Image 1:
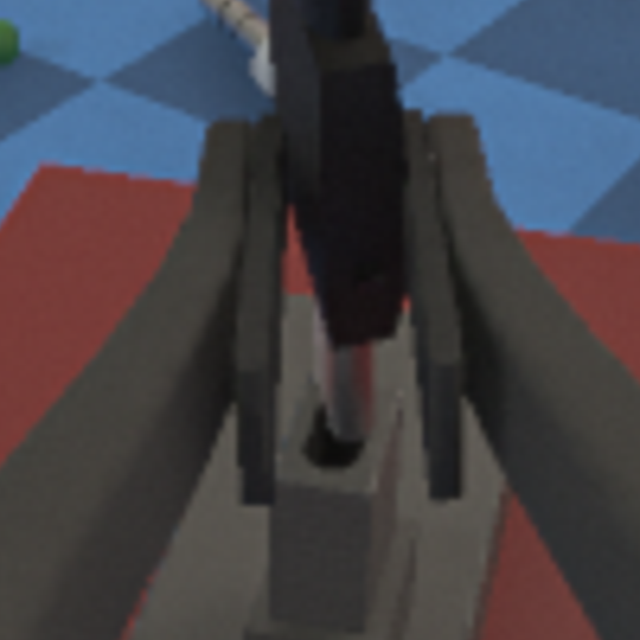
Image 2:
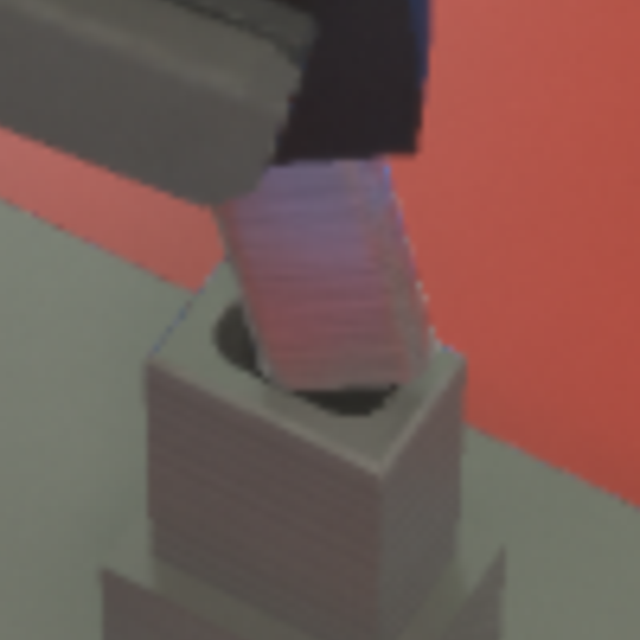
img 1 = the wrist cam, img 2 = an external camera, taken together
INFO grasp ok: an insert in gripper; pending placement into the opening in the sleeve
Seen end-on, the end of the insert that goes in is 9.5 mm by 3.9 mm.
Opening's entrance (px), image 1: [338, 430]
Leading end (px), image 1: [345, 400]
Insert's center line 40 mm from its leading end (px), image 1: [335, 71]
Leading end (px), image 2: [351, 361]
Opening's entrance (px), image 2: [305, 353]
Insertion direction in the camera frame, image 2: [-0.01, 0.72, 0.69]
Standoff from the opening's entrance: 1 mm
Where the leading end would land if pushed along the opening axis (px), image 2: [350, 375]
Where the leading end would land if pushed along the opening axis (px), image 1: [345, 410]
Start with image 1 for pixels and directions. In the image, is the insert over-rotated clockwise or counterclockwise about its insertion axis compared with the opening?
counterclockwise
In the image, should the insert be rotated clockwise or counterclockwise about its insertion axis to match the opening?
clockwise
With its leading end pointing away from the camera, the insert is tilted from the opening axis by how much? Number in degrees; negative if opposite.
14
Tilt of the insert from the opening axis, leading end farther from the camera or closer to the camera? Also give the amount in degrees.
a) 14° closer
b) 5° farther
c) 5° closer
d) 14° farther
d
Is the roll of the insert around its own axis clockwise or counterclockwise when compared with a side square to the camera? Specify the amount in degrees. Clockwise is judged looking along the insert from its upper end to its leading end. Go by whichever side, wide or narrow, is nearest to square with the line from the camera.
Counterclockwise, 12°
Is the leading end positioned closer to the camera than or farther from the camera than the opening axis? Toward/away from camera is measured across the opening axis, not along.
Farther
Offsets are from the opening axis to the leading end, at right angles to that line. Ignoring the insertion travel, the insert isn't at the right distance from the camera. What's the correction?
Bring it closer to the camera.
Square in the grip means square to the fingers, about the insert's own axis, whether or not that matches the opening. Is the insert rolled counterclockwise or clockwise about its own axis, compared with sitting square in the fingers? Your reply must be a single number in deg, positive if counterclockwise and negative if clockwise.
12
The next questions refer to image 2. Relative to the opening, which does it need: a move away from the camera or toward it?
away
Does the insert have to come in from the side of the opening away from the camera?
No
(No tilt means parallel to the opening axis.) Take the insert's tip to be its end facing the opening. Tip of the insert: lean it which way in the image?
Left
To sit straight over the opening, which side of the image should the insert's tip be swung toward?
Left
